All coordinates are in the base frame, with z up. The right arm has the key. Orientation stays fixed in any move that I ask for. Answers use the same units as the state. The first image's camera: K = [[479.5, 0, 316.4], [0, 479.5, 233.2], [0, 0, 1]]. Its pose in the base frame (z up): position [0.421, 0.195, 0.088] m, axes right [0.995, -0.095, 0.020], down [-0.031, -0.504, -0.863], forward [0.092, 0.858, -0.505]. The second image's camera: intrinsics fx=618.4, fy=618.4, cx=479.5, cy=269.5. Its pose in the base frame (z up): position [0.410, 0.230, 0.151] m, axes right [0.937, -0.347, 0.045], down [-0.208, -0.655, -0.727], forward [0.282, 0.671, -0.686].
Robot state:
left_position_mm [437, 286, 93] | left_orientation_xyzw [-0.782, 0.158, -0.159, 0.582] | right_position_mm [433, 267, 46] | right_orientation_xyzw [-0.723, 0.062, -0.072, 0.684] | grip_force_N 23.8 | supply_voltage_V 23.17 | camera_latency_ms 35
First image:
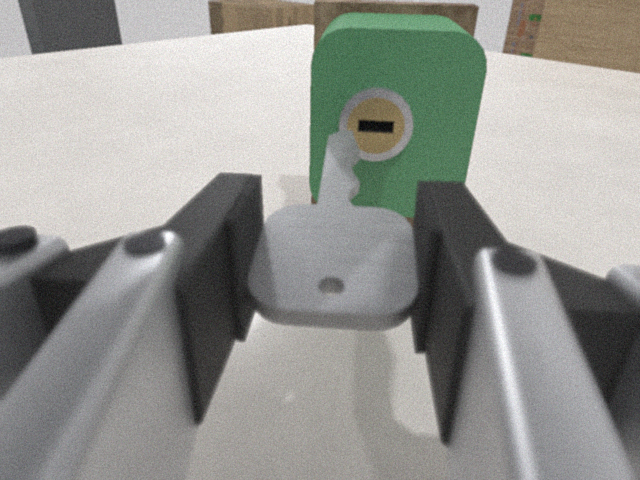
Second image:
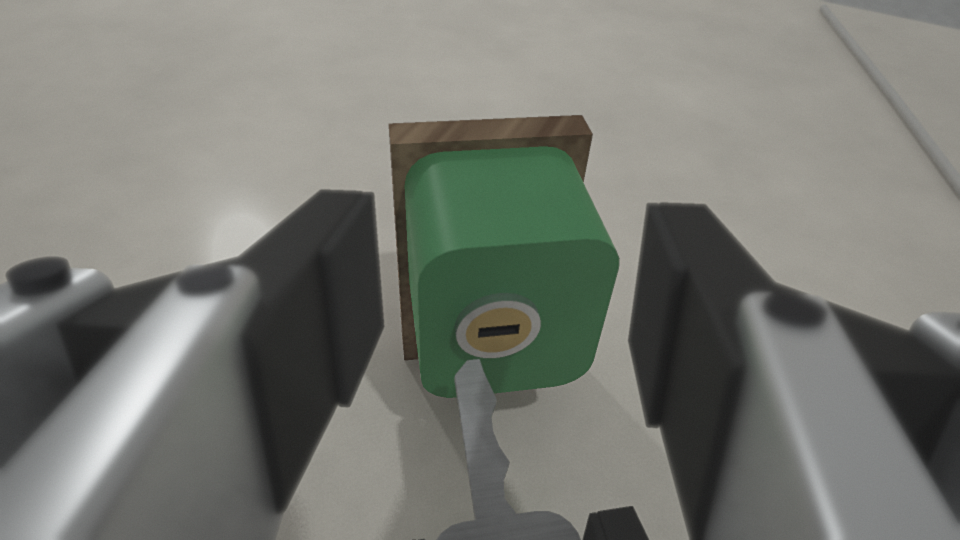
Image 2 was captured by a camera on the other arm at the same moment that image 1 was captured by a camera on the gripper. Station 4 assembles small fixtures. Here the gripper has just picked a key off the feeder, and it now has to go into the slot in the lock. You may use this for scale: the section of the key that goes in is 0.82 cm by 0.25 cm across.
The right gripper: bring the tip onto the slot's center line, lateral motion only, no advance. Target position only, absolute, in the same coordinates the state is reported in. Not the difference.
[440, 266, 46]
